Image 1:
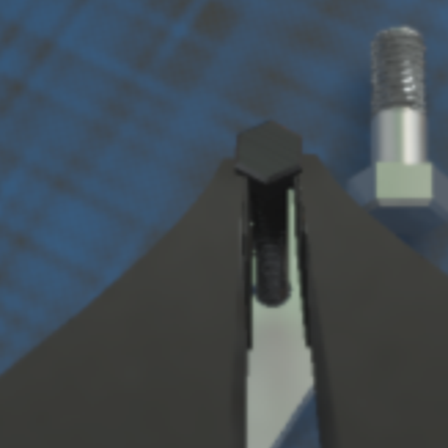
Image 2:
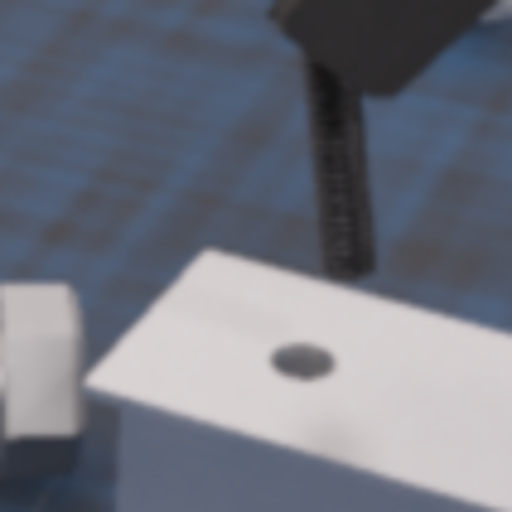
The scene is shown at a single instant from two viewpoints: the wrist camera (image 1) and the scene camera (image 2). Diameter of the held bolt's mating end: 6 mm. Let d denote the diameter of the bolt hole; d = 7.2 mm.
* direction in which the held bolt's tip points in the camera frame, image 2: [0.09, 0.89, 0.45]
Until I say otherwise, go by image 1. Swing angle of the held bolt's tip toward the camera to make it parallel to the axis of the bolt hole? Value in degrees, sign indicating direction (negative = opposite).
-9
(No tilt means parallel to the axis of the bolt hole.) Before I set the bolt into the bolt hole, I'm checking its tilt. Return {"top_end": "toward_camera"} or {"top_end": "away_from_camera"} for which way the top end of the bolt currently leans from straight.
{"top_end": "away_from_camera"}
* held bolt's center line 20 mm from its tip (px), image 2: x=333, y=102
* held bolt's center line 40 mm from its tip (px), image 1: x=269, y=165
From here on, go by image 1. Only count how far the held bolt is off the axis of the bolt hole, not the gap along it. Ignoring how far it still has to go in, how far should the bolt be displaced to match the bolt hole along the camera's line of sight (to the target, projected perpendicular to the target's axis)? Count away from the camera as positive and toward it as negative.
+4.2 mm
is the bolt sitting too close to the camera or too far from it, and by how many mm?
too close to the camera, 4.2 mm
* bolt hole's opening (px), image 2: x=303, y=361
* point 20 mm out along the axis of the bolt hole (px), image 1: x=270, y=251
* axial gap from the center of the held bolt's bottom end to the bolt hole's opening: 10.9 mm
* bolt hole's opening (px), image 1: x=272, y=289
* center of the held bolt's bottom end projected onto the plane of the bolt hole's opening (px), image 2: x=342, y=358
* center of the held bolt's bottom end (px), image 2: x=349, y=269
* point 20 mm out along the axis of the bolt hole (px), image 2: x=316, y=196
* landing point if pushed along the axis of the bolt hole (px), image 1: x=273, y=311
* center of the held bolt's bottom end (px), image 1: x=272, y=292
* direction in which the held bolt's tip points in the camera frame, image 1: [0.00, 0.50, 0.87]
